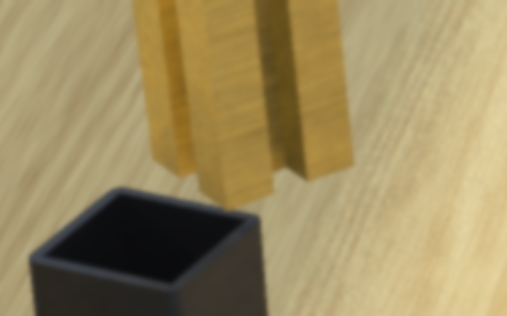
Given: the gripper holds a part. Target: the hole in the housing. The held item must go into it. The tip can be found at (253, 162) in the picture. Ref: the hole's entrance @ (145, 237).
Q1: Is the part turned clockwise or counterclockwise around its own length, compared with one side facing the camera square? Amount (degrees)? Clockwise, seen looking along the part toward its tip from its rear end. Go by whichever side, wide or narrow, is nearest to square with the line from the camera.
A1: counterclockwise, 28°

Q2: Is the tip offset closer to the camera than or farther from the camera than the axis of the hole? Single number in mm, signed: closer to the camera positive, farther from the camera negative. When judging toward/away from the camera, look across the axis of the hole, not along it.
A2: -2

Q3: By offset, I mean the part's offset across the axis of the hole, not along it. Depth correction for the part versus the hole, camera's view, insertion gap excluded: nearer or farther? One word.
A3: nearer

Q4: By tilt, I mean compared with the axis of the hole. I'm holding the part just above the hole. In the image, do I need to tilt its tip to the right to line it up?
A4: No

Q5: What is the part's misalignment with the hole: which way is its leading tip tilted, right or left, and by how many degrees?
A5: Right, 2 degrees

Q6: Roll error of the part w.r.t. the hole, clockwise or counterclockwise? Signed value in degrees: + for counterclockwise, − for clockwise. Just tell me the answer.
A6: -29

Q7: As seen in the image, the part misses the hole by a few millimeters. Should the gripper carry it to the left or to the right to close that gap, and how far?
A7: To the left, 12 mm

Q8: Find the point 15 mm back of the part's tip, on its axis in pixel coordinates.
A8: (237, 28)

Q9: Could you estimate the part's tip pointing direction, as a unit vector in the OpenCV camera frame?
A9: [0.05, 0.84, 0.54]

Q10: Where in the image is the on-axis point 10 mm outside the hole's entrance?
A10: (136, 149)

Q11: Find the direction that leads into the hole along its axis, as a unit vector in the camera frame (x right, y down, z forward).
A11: [0.01, 0.84, 0.54]

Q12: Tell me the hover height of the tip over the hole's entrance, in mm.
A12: 7 mm

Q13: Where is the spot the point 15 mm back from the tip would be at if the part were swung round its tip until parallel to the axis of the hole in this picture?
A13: (242, 28)

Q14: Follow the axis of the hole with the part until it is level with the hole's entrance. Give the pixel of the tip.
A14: (257, 221)
